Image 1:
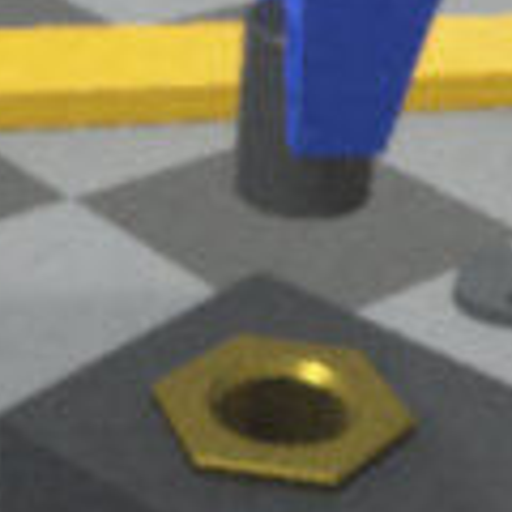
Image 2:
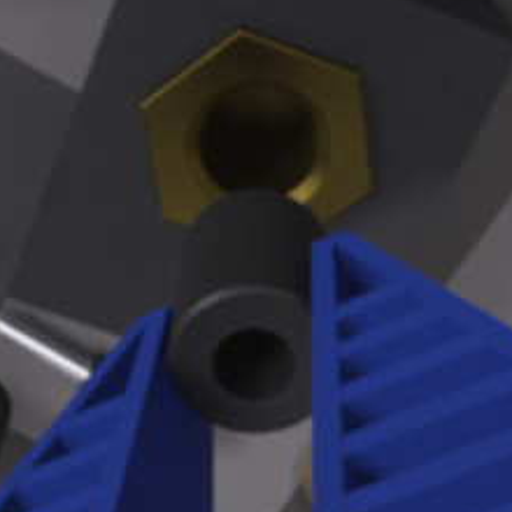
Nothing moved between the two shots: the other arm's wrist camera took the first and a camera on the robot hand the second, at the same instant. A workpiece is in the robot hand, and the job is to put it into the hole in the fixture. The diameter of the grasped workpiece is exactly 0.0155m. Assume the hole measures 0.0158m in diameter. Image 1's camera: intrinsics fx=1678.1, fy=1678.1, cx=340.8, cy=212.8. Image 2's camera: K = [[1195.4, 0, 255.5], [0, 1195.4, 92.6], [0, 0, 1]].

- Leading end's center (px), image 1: (301, 187)
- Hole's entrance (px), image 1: (284, 400)
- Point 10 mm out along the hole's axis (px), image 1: (289, 329)
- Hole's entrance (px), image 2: (258, 149)
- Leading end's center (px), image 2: (256, 255)
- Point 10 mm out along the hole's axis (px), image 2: (258, 182)
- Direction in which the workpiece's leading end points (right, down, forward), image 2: [0.01, -0.35, 0.94]
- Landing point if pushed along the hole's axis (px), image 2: (258, 149)
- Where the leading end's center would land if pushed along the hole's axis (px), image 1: (284, 400)

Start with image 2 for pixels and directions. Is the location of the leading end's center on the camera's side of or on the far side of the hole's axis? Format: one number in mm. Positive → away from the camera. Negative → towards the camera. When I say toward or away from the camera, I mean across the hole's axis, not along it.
0.0
